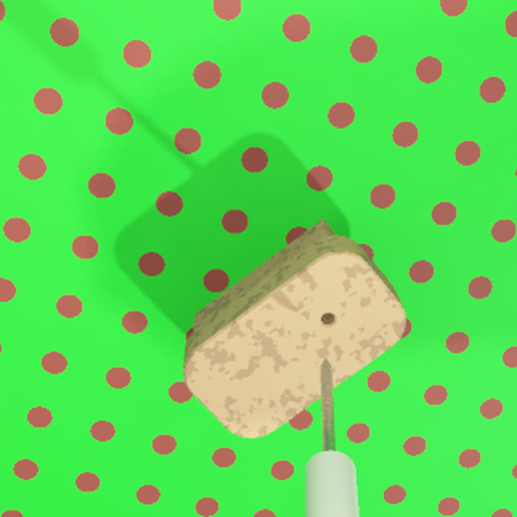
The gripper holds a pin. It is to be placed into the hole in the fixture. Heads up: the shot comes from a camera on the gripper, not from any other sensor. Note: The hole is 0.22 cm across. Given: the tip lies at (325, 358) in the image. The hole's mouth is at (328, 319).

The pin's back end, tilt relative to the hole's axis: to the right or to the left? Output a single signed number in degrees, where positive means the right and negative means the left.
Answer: -5
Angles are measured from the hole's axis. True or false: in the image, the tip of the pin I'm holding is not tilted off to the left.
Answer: True
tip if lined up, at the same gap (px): (332, 337)
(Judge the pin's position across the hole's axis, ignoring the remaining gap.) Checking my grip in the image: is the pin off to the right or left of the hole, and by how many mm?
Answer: Left, 1.7 mm
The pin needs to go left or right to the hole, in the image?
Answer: Right
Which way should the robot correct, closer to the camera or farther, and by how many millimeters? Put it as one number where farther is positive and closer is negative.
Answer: -3.3 mm
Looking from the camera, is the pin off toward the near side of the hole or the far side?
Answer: Far side
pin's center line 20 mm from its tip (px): (328, 436)
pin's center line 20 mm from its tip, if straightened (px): (341, 430)
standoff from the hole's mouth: 6.3 mm
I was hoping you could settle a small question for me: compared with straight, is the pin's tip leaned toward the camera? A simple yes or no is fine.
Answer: Yes
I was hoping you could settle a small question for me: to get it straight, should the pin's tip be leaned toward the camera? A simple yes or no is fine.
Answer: No
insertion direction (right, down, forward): [-0.10, -0.34, 0.94]
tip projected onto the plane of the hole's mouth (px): (321, 339)
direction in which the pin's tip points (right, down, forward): [-0.01, -0.38, 0.93]
